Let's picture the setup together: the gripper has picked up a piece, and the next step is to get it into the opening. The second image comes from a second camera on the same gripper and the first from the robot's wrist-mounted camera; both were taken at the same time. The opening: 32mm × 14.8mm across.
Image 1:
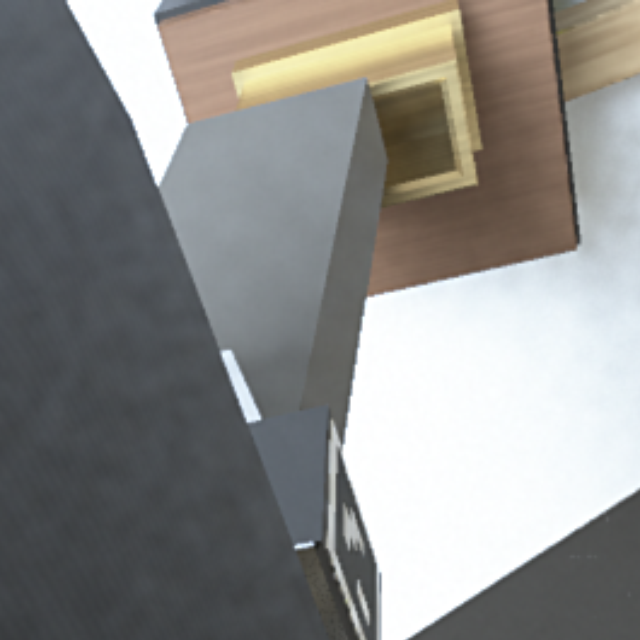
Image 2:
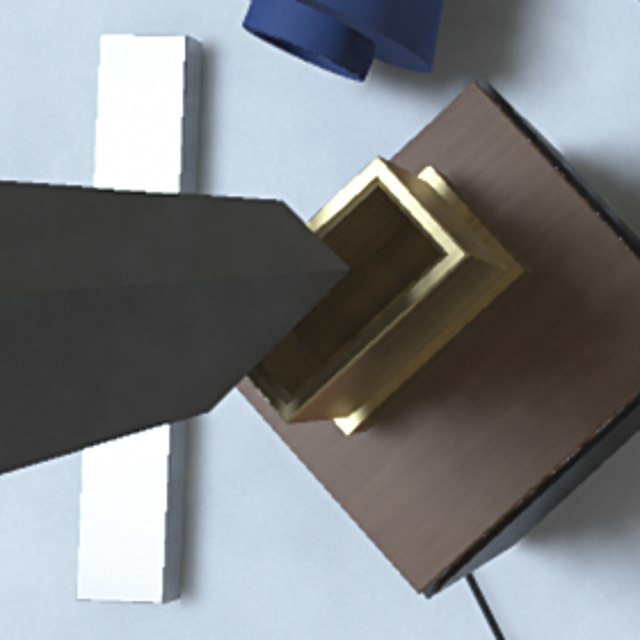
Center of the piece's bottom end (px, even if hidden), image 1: [287, 139]
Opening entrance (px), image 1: [356, 153]
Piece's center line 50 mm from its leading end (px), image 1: [240, 296]
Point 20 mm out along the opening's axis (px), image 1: [354, 196]
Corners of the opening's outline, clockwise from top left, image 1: [255, 134], [441, 84], [456, 172], [278, 216]
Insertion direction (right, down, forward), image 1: [0.07, -0.63, 0.77]
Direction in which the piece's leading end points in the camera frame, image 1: [0.14, -0.71, 0.69]
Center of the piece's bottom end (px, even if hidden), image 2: [250, 306]
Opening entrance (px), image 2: [331, 289]
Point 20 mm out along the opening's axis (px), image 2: [268, 277]
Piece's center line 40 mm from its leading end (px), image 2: [73, 329]
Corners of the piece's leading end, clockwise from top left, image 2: [286, 211], [342, 268], [214, 400], [159, 344]
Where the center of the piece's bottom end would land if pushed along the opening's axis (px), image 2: [256, 307]
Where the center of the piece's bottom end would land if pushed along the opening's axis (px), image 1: [288, 135]
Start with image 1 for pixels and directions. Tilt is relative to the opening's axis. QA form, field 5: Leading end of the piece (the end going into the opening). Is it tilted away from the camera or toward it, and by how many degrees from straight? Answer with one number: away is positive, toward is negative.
-7°
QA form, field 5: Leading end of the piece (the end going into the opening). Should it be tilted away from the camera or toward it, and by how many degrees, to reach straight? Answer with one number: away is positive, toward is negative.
7°
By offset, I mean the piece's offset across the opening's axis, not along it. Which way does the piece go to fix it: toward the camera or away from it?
Away from the camera, 1.7 mm.
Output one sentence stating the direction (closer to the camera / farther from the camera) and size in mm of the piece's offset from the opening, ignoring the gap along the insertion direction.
The piece is 1.7 mm closer to the camera.
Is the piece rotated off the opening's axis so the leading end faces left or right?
Right
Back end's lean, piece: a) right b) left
b
